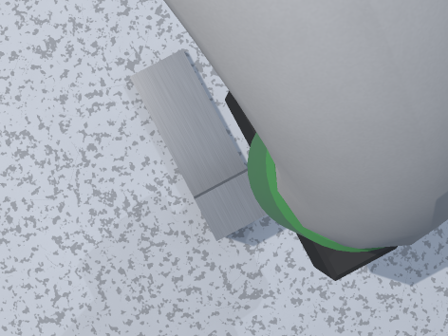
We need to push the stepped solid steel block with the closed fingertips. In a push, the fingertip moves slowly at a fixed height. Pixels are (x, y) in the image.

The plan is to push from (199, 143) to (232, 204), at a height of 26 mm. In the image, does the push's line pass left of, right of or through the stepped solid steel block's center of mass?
Through it

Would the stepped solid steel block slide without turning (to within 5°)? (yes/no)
yes
